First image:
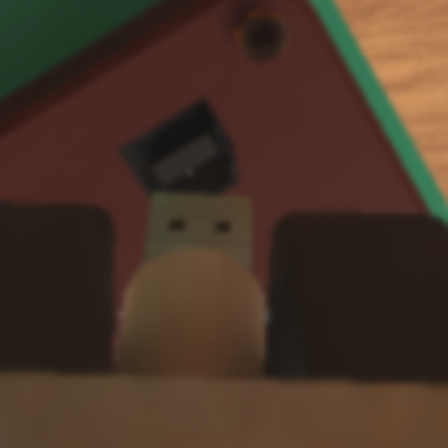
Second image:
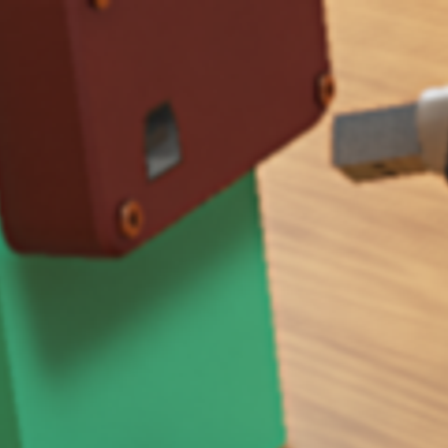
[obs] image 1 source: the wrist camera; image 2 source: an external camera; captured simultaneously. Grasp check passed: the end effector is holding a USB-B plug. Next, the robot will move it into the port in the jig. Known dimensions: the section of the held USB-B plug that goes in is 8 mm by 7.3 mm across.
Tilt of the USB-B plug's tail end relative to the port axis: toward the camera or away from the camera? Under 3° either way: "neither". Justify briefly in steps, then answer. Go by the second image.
If it were straight, the USB-B plug would be seen about 65° from end-on
It's seen about 72° from end-on
Its tail end leans 72 - 65 = 7° away from the camera, so its tip points toward the camera
Answer: Away

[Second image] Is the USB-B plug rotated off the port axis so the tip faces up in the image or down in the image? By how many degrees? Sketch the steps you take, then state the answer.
Tip at [340, 148]
10 mm back along its center line: [414, 137]
If it were straight, that would be at [411, 150]
The difference has a component of 13.7 px up in the image
At about 8.08 px/mm, that's 13.7 / 8.08 = 1.7 mm
Its tail end leans asin(1.7 / 10) = 10° that way, so its tip points down in the image
Answer: Down, 10°

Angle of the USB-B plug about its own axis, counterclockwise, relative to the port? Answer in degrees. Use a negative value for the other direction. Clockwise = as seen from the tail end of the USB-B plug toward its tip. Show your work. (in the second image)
Across its tip, its midline runs from [339, 120] to [341, 176]
Matched to the port, that would run from [334, 120] to [346, 176]
So it's rolled about 33° clockwise
Answer: -33

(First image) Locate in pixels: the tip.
[201, 233]

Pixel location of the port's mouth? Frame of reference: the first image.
[185, 162]

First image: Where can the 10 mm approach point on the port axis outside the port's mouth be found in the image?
[188, 189]

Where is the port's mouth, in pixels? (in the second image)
[161, 139]

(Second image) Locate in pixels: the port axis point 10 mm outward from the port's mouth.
[229, 141]

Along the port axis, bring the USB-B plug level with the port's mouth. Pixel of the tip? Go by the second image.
[158, 142]

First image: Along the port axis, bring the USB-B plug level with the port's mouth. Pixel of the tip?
[191, 156]
